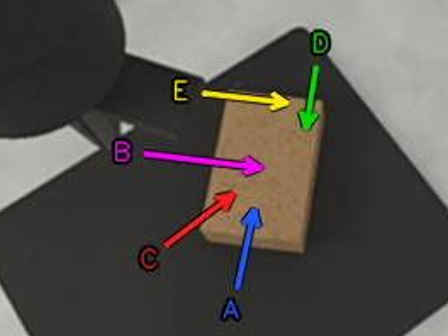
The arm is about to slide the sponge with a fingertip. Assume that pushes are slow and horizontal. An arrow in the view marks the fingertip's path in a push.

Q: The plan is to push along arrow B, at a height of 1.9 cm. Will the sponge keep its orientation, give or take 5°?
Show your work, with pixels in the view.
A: The push goes from (145, 154) to (259, 167).
In the view, it goes mostly right.
The center of mass is at (265, 170).
The push's line passes through the center of mass.
Pushing right, through the center of mass, slides it with almost no turn.
Answer: Yes
